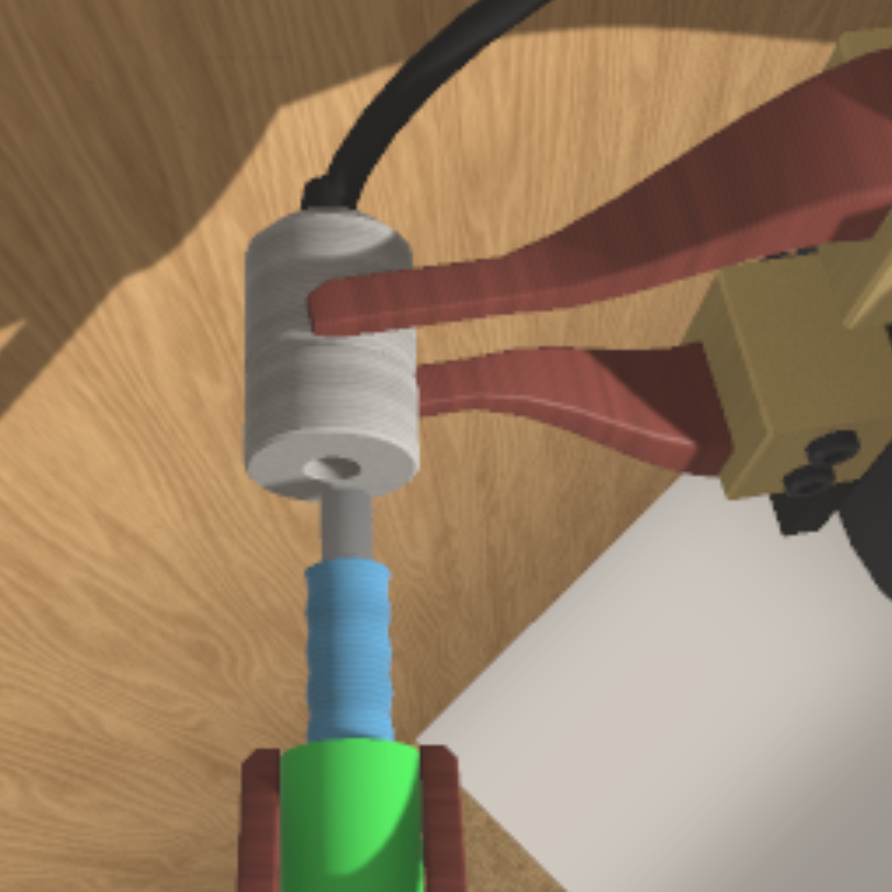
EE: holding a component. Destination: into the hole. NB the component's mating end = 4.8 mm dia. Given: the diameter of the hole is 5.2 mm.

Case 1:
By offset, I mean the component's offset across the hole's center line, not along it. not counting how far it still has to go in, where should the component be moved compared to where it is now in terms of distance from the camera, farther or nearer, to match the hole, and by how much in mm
nearer, 2.6 mm
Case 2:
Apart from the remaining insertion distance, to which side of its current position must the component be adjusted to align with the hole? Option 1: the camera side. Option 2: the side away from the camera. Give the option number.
1
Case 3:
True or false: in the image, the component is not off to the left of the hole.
True
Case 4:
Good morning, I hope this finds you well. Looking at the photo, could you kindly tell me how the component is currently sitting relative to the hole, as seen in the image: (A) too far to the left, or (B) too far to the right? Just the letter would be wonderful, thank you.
B
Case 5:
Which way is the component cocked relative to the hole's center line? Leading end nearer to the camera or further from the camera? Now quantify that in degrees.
1.2 degrees nearer
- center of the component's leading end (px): (346, 497)
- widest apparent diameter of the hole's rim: 56 px
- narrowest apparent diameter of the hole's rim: 23 px
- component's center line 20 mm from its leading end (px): (349, 703)
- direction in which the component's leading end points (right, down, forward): [-0.04, -0.95, 0.32]
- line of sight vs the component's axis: 67.3 degrees
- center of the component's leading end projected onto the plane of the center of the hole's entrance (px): (345, 480)
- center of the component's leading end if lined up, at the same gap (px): (332, 485)
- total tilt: 1.2 degrees
